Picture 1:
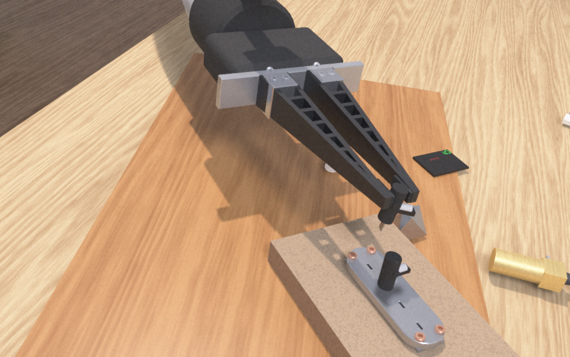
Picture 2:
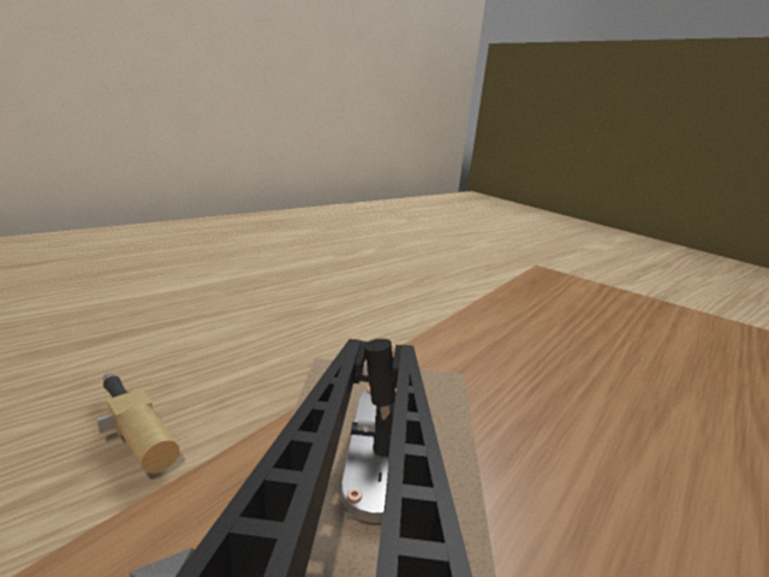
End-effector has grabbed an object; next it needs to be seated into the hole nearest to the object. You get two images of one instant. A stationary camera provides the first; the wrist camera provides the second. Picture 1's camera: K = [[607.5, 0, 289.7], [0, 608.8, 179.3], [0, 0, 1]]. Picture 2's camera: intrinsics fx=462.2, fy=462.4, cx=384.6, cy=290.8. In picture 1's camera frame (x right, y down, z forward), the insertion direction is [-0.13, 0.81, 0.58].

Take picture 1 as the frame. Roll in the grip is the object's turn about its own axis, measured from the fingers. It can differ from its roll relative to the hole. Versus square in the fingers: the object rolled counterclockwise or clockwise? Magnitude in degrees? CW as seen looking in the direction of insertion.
24° clockwise
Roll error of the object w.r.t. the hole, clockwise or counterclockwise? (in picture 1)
clockwise
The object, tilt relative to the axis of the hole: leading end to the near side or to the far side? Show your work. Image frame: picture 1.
Leading end at (380, 228)
20 mm back along its center line: (394, 199)
If it were straight, that would be at (388, 199)
The difference has a component of 1.9 px to the far side
At about 1.11 px/mm, that's 1.9 / 1.11 = 1.7 mm
Its upper end leans asin(1.7 / 20) = 5° that way, so its leading end points to the near side
Final answer: near side
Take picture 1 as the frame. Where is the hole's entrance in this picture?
(369, 266)
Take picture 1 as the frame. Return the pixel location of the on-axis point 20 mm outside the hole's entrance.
(377, 239)
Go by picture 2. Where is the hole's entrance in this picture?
(380, 477)
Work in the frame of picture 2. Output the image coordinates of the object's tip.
(385, 416)
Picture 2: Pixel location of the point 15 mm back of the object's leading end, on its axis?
(381, 378)
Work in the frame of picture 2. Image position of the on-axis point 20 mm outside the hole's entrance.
(384, 433)
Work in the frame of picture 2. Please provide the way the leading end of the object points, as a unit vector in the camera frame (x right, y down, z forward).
[0.09, 0.94, 0.33]
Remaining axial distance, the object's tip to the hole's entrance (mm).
27.7 mm
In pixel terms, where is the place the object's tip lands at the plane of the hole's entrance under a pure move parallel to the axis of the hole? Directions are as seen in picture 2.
(379, 477)
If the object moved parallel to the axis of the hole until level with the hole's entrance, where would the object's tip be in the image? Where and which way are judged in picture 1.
(369, 266)
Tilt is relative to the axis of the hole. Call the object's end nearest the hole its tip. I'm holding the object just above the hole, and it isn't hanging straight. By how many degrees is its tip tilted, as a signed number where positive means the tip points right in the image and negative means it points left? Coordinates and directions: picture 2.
10°
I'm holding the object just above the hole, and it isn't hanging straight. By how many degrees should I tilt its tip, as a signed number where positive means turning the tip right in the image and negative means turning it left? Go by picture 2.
-10°
